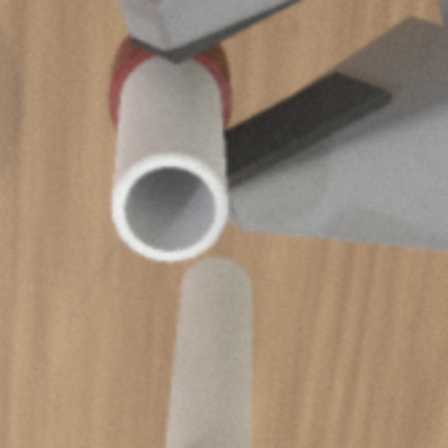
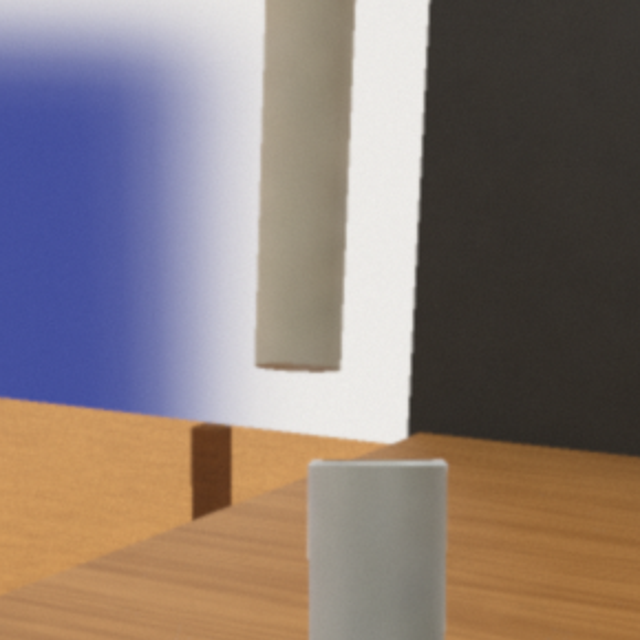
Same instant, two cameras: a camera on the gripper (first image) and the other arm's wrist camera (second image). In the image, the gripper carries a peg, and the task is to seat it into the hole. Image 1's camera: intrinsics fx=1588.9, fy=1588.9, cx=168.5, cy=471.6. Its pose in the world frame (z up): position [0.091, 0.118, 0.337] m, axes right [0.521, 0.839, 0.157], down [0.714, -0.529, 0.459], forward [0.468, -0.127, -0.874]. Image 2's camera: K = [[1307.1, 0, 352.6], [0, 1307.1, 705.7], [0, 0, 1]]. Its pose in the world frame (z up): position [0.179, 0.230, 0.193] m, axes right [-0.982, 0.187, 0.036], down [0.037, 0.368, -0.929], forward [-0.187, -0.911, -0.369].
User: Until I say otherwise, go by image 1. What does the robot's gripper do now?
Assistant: Tilt the peg's rear end 2.6° right, pivoting on its leading end. Move the peg 4.9 mm left and 5.9 mm toward the camera. Then push it straight in.

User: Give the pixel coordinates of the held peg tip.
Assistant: (216, 289)

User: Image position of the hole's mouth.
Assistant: (169, 209)

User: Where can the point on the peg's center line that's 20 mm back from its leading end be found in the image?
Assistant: (212, 377)

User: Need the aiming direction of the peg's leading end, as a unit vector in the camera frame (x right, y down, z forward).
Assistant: [0.05, -0.53, 0.85]

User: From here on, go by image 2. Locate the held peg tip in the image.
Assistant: (297, 368)

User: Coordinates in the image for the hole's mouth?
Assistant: (377, 460)

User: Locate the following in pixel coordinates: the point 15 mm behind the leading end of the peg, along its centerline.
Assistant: (303, 191)

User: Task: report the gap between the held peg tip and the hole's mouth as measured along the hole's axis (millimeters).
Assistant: 8.1

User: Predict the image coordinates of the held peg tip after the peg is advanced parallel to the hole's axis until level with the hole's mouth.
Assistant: (298, 460)

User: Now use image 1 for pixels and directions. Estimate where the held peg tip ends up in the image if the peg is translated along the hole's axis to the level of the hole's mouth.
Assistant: (215, 257)

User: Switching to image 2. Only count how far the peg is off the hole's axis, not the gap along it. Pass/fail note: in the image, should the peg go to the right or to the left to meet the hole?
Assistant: To the right

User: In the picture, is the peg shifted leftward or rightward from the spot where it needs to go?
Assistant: It's shifted leftward.
